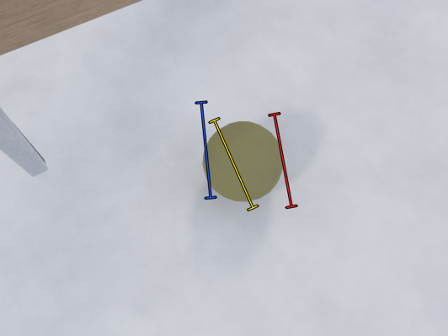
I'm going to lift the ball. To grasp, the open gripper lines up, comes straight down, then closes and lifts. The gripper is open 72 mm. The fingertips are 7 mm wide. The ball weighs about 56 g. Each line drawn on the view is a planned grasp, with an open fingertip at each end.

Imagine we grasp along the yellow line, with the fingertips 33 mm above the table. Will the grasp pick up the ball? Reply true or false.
true
